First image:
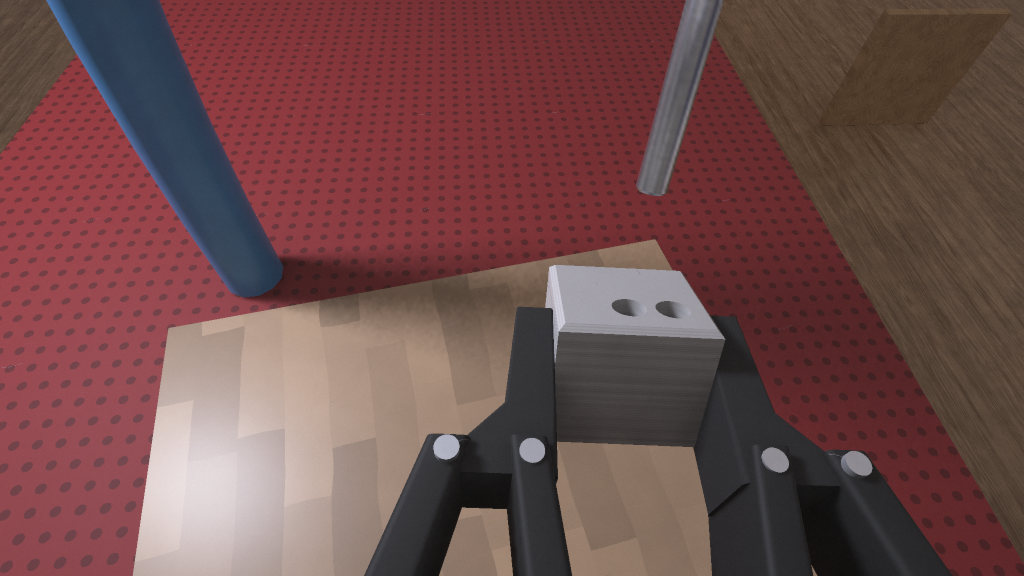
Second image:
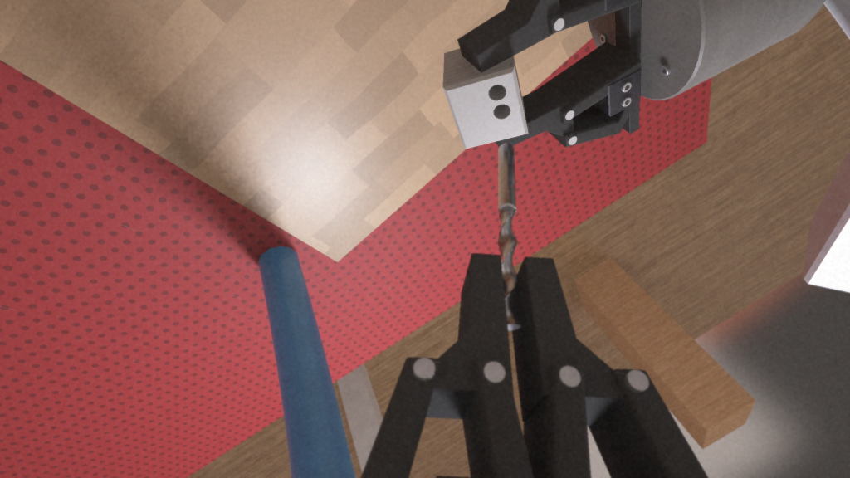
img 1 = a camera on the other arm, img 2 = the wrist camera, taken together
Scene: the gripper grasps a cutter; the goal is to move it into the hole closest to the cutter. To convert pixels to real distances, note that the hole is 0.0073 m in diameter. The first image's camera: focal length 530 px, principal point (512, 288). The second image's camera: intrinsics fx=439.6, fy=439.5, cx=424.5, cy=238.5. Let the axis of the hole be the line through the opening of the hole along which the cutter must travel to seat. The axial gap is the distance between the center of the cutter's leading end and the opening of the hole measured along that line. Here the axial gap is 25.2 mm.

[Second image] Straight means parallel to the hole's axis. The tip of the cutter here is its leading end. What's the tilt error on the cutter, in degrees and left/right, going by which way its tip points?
3° right

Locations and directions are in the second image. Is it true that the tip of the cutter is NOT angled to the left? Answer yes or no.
yes

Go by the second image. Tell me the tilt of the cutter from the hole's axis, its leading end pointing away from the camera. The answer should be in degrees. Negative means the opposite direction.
6

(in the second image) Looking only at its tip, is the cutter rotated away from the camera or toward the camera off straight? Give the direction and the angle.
Away from the camera, 6°

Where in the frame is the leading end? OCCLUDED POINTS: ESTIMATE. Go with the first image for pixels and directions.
(650, 192)

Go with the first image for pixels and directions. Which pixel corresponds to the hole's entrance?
(629, 307)

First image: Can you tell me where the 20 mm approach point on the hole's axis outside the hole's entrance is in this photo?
(645, 217)

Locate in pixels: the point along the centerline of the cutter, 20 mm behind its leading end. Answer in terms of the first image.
(682, 80)

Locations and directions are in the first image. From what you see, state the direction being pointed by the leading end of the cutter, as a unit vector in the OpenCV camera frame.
[-0.16, 0.89, 0.42]

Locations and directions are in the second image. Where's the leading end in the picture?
(506, 148)

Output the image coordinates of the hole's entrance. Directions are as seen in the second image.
(502, 111)

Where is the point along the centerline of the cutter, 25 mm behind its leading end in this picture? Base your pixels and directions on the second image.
(507, 188)

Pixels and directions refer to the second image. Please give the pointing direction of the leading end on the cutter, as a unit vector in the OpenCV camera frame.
[0.12, -0.70, 0.71]

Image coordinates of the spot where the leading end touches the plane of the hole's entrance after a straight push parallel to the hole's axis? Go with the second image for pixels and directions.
(502, 111)

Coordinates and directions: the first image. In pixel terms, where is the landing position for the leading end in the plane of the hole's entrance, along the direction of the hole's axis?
(629, 307)
